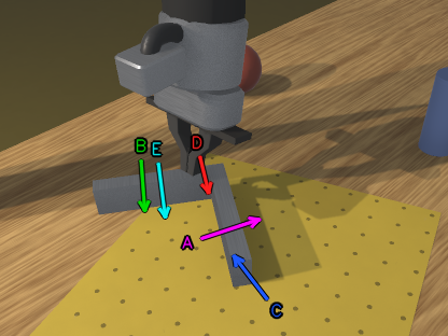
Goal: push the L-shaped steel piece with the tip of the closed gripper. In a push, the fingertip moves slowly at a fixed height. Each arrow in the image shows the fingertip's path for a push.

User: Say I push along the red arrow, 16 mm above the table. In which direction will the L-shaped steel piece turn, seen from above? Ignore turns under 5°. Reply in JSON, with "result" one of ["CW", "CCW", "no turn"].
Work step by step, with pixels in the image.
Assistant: The push goes from [200, 157] to [208, 192].
In the image, it goes mostly down.
The center of mass is at [192, 205].
The push's line passes right of the center of mass.
Pushing down, right of the center of mass, turns it clockwise.
Answer: {"result": "CW"}
